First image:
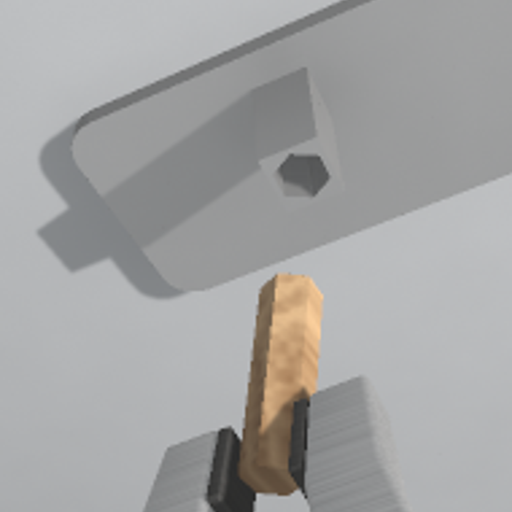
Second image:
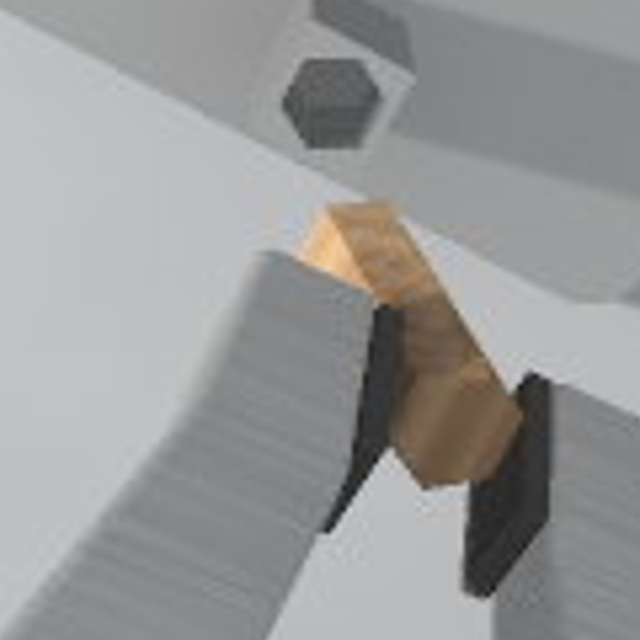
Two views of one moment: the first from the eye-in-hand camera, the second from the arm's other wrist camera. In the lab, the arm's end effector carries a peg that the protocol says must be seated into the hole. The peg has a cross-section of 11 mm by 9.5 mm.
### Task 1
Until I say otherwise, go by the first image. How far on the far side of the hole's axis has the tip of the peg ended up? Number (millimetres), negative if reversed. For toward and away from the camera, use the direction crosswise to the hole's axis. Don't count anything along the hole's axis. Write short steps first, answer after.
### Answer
The first image: leading end at (291, 290), hole at (302, 176)
The second image: leading end at (355, 248), hole at (333, 104)
Let g be the gap along the axis, d the offset away from the first image's camera, and s the offset to the right in the first image
s ≈ -4.3 mm
In the first image it looks 19.0 mm out along the axis: 0.59 g + 0.81 d + 0.02 s = 19.0
In the second image it looks 13.4 mm out along the axis: 0.26 g - 0.63 d - 0.73 s = 13.4
Solving: g = 34.9 mm, d = -1.9 mm
Answer: -1.9
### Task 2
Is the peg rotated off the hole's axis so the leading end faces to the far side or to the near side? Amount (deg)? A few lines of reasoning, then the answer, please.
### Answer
If it were straight, the peg would be seen about 43° from end-on
It's seen about 50° from end-on
Its back end leans 50 - 43 = 7° to the far side, so its leading end points to the near side
Answer: near side, 7 degrees
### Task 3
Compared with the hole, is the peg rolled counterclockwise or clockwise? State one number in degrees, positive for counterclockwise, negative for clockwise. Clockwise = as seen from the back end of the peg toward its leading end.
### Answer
+2
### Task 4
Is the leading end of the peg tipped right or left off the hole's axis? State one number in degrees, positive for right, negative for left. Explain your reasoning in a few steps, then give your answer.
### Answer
Leading end at (291, 290)
30 mm back along its center line: (277, 437)
If it were straight, that would be at (305, 423)
The difference has a component of 29.7 px left
At about 6.5 px/mm, that's 29.7 / 6.5 = 4.6 mm
Its back end leans asin(4.6 / 30) = 9° that way, so its leading end points right
Answer: +9
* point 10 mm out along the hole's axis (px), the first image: (306, 207)
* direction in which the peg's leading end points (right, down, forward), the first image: [0.04, -0.81, 0.58]
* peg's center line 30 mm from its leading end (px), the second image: (433, 388)
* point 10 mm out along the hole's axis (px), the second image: (334, 129)
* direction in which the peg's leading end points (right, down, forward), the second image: [-0.31, -0.37, 0.87]
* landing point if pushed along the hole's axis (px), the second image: (348, 143)
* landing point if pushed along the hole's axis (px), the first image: (279, 171)
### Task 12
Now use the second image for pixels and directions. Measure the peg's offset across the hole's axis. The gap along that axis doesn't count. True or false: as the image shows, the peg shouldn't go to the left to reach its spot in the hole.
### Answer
False
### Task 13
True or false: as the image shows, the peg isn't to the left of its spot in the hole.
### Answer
True
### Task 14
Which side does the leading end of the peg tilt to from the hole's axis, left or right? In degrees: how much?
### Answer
left, 10 degrees
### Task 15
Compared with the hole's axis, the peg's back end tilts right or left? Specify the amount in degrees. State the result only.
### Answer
right, 10 degrees
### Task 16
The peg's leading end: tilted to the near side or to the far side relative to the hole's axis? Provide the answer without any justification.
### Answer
near side
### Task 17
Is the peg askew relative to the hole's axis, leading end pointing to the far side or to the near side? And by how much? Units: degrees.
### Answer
near side, 3 degrees
